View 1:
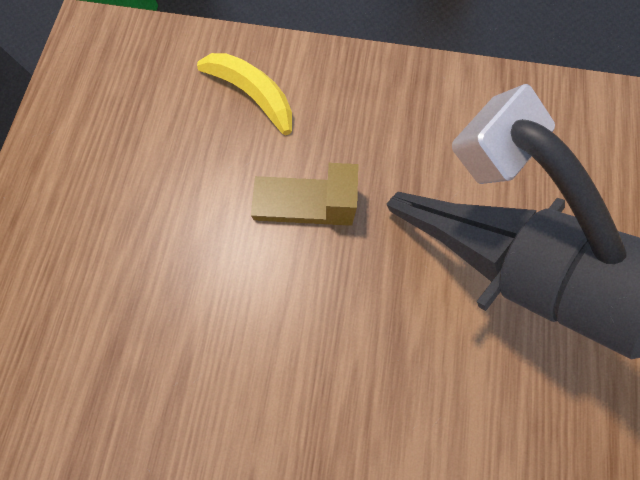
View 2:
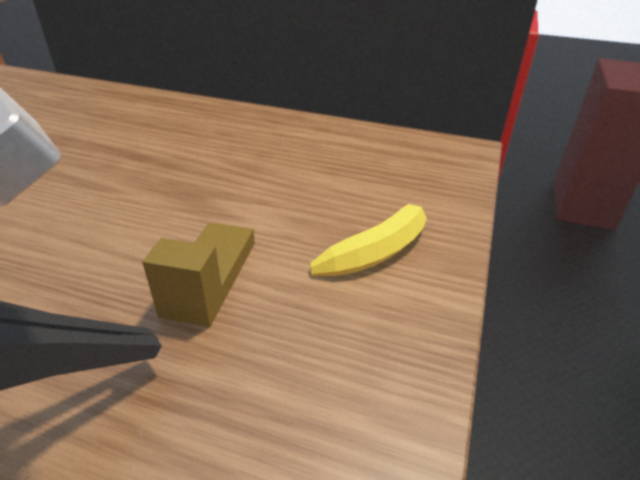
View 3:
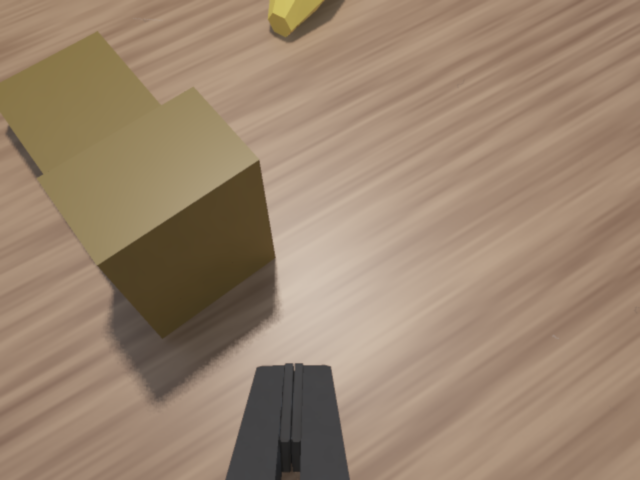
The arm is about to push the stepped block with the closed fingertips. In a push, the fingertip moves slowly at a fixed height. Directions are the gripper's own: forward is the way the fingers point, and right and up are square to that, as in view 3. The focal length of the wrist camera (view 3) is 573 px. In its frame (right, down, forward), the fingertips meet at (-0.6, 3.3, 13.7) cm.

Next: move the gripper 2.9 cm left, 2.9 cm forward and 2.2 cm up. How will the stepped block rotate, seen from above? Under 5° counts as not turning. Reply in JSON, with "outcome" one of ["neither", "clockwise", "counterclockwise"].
{"outcome": "neither"}

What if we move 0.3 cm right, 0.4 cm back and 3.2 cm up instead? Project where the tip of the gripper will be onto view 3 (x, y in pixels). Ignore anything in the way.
(306, 270)

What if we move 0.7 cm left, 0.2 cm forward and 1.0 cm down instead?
(269, 404)
